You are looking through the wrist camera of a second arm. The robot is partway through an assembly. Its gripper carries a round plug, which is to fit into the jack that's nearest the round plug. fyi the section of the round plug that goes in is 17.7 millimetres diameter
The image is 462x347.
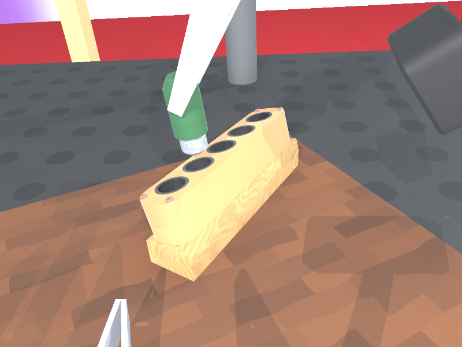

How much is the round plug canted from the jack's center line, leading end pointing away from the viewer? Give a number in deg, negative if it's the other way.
10

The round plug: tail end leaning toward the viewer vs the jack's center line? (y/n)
Yes

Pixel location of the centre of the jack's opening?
[198, 164]

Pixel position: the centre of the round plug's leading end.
[195, 150]

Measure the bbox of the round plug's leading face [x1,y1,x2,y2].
[186, 145, 204, 155]

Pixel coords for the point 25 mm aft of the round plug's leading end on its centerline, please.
[187, 116]

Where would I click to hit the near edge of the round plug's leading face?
[196, 154]

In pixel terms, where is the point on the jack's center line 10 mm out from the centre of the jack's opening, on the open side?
[194, 151]

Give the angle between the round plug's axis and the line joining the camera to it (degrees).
61 deg

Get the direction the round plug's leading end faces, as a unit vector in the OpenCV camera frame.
[0.15, 0.82, 0.55]

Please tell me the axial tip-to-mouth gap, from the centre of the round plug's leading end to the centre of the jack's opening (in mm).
10 mm

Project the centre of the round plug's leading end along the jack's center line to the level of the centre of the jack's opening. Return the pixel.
[199, 163]
